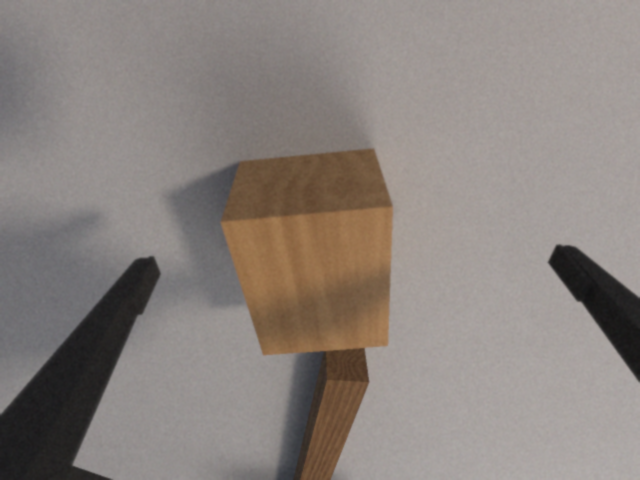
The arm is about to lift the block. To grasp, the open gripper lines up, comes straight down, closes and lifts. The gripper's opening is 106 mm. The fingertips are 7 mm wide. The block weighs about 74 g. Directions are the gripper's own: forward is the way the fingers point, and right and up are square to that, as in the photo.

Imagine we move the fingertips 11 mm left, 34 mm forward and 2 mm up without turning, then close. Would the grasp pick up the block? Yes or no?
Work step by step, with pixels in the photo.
Open fingertips: (156, 191) and (469, 183)
Their height above the table: 16 mm
Way in: clear.
The fingers overlap it by 23 mm from their tips.
Width at the pads: 48 mm
Once gripped, the pads press on it head-on.
Weight: about 74 g
Center of mass: (316, 256), 29 mm horizontally from the middle of where it's gripped
The pads can hold that.
Answer: Yes

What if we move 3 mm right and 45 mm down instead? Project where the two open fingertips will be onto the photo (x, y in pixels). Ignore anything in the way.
(204, 361) and (511, 352)
